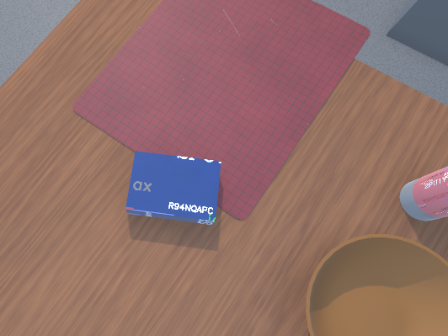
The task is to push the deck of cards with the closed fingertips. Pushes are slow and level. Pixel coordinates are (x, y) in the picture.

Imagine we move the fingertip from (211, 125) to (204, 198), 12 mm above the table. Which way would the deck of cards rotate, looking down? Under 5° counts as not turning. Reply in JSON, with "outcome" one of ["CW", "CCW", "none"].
{"outcome": "CW"}
